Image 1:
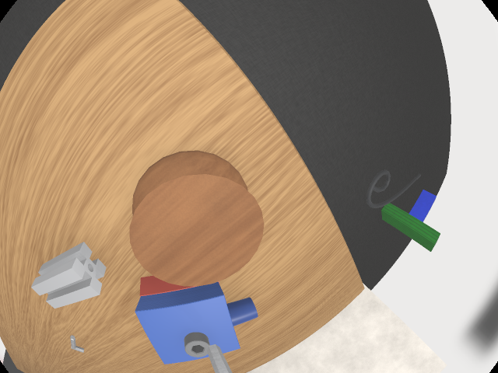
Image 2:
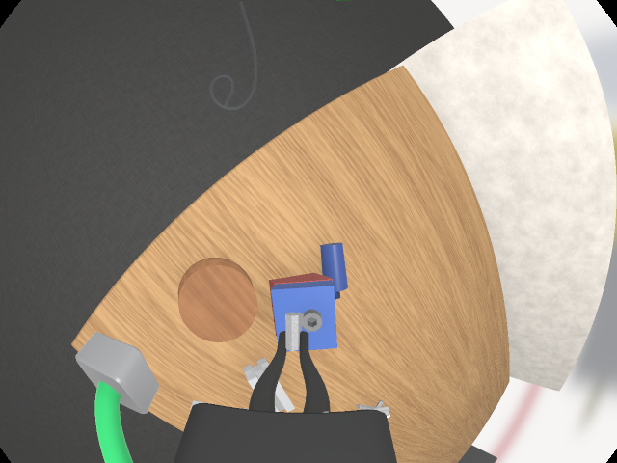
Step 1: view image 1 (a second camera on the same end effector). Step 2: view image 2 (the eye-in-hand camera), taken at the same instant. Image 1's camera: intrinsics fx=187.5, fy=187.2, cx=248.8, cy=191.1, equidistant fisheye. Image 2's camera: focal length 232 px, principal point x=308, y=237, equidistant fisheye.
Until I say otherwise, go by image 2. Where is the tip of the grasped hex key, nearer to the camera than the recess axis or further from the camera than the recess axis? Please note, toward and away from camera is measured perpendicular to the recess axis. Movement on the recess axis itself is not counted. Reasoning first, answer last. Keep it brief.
Image 2: tip at x=298, y=316, recess at x=311, y=322
Image 1: tip at x=213, y=348, recess at x=197, y=349
Let g be the gap along the axis, d the offset away from image 2's camera, and s the offset to the right in image 2
s ≈ -11.6 mm
In image 2 it looks -5.2 mm out along the axis: 0.4 g + 0.92 d + 0.06 s = -5.2
In image 1 it looks 0.1 mm out along the axis: 0.71 g + 0.04 d + 0.71 s = 0.1
Solving: g = 12.3 mm, d = -10.3 mm
Answer: nearer
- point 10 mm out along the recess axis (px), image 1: x=199, y=358
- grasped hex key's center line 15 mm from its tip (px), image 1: x=219, y=363
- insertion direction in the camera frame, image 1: [-0.33, 0.04, 0.94]
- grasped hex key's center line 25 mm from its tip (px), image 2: x=296, y=326
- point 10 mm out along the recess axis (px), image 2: x=311, y=327
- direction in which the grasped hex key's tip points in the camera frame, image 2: [0.03, 0.03, 1.00]
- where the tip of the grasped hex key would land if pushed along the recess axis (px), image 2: x=299, y=311
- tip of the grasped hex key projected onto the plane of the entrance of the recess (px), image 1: x=209, y=337
